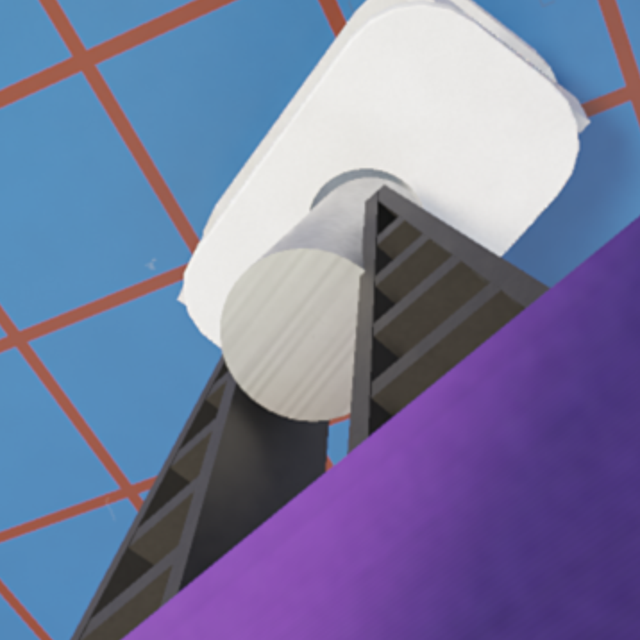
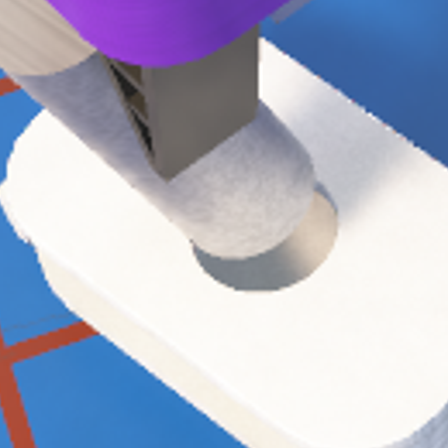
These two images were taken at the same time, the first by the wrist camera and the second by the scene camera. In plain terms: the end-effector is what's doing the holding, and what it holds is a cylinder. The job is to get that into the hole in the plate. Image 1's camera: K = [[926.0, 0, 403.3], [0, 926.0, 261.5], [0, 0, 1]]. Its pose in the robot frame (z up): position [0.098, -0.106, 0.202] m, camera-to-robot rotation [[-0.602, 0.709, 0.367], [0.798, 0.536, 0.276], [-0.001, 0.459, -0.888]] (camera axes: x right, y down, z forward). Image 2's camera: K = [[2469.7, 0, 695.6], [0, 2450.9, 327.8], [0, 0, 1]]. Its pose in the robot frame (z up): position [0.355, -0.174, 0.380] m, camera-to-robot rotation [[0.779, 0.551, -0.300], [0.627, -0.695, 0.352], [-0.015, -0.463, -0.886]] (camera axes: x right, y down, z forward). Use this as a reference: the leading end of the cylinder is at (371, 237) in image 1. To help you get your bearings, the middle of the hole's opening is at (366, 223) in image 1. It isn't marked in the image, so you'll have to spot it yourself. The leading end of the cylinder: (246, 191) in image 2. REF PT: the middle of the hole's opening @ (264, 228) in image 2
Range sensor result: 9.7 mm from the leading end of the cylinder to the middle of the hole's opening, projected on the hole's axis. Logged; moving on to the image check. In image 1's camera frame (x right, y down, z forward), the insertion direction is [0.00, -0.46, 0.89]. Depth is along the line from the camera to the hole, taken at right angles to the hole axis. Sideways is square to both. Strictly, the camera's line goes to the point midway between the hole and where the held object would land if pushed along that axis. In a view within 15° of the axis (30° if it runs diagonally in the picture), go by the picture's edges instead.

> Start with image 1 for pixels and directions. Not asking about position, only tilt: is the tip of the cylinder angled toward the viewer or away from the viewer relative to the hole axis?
Away
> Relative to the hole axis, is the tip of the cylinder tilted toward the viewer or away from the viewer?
Away
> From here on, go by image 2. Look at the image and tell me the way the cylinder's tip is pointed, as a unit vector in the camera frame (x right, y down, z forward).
[0.26, 0.37, 0.89]
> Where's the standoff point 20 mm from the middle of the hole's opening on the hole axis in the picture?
(242, 165)
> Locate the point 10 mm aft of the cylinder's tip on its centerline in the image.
(219, 165)
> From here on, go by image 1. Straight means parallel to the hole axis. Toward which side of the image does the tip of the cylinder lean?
Right
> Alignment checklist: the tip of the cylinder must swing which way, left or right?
left
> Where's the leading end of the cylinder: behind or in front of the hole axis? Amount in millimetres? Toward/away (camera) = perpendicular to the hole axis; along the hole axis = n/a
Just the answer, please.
2 mm in front
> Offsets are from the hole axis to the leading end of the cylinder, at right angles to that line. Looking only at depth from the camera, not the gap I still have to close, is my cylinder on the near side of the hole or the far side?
It's on the near side.
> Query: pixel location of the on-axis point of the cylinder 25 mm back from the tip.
(352, 266)
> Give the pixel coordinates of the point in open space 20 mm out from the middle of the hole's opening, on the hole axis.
(362, 267)
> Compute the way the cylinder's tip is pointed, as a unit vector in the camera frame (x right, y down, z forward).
[0.10, -0.23, 0.97]
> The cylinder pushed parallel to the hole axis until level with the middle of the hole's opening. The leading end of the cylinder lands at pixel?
(372, 216)
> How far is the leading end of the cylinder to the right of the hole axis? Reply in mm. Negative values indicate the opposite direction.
1
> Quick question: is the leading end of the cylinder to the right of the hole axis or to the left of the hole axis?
Right
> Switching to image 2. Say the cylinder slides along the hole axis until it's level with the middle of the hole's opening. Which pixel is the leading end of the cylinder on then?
(256, 221)
